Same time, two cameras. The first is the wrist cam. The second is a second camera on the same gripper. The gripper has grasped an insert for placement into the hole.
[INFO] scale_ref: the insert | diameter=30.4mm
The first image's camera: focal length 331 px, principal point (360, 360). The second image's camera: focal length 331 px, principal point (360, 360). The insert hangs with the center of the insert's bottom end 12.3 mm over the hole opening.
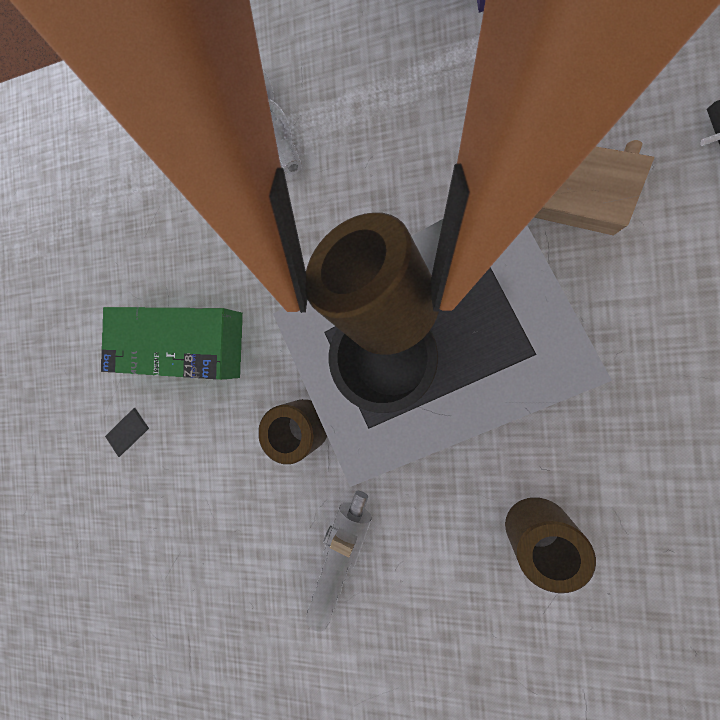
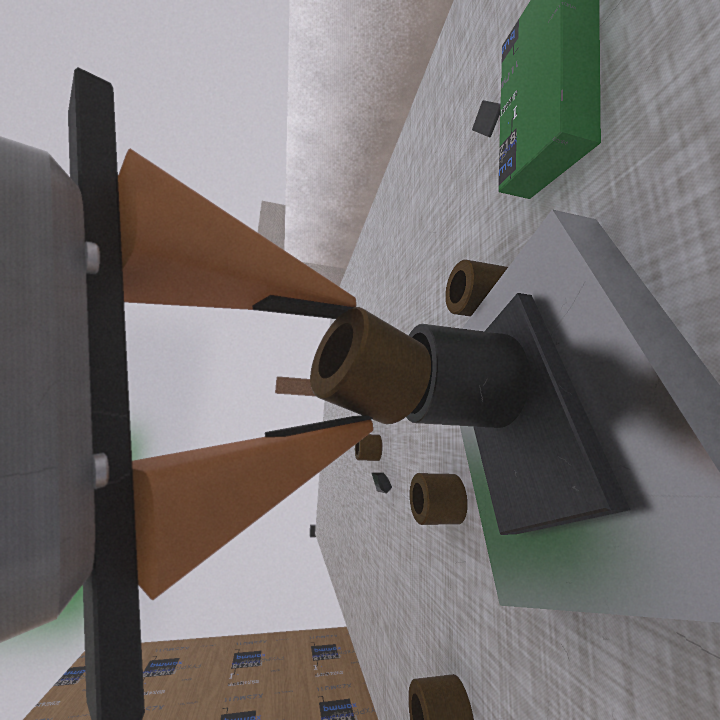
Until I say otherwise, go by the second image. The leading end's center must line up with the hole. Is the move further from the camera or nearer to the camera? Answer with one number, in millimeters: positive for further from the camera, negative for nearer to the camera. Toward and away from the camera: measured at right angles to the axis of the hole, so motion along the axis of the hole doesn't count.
15.6
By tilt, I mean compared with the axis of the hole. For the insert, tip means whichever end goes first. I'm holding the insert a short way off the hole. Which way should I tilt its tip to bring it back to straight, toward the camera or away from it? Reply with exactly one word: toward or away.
toward
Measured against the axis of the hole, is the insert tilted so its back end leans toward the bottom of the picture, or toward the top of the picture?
up
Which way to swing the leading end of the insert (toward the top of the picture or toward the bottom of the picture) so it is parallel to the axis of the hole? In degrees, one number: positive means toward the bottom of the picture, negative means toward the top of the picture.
-18
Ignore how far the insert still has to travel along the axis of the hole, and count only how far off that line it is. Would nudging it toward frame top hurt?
No
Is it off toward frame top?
No
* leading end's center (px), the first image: (391, 309)
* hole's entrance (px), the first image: (381, 357)
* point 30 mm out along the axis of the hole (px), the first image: (362, 356)
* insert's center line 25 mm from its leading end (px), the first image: (353, 263)
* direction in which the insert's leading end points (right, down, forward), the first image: [0.46, 0.34, 0.82]
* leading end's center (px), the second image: (397, 381)
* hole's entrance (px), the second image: (414, 372)
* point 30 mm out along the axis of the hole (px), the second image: (340, 366)
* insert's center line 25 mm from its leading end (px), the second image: (337, 351)
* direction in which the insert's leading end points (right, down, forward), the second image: [0.79, 0.39, 0.47]
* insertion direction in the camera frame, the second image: [0.97, 0.09, 0.21]
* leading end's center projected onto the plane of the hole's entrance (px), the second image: (430, 383)
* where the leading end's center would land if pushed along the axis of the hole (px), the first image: (396, 314)
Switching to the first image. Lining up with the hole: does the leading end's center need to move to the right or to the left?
left
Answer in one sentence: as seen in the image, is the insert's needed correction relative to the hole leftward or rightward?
Its needed correction is leftward.
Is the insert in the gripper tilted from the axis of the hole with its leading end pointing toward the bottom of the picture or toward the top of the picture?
down
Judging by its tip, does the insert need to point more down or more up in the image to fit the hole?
up
